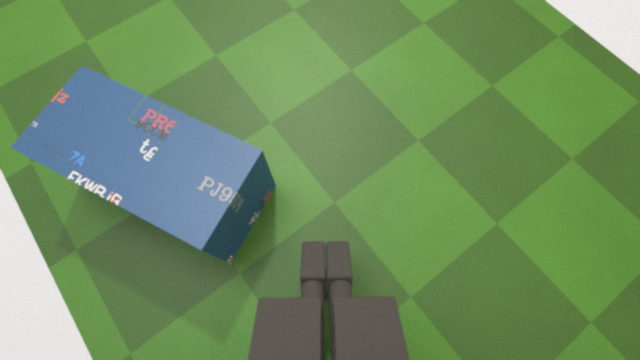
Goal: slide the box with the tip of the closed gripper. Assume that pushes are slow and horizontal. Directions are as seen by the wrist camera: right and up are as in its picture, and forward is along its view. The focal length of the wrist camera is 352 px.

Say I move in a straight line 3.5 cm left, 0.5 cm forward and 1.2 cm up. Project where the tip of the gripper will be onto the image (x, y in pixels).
[227, 216]

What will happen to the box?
It slides along with almost no turn.

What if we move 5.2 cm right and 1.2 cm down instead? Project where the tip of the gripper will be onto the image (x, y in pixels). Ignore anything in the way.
[475, 286]

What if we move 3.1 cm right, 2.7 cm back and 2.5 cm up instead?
[443, 181]

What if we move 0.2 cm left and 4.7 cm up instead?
[318, 115]

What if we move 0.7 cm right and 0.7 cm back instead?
[347, 257]

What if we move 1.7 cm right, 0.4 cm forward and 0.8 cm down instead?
[372, 274]
